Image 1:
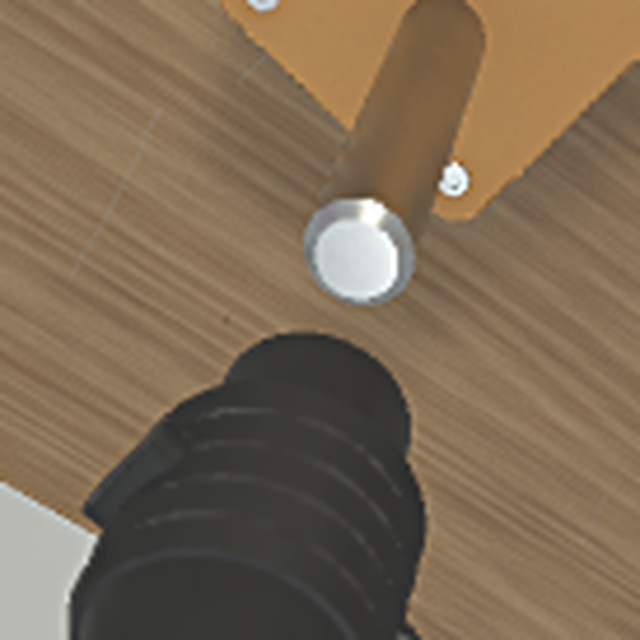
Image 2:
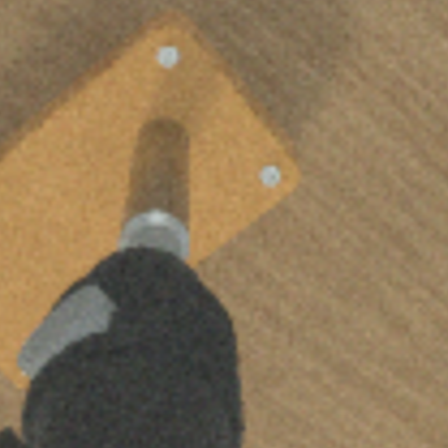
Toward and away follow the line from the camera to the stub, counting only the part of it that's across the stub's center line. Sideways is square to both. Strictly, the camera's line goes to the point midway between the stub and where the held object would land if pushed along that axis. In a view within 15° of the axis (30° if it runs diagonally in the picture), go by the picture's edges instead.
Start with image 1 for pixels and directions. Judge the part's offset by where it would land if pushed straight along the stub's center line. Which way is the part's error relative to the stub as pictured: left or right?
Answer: Right

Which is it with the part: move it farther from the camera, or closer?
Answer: Move it closer to the camera, 1.3 mm.

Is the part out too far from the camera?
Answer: Yes
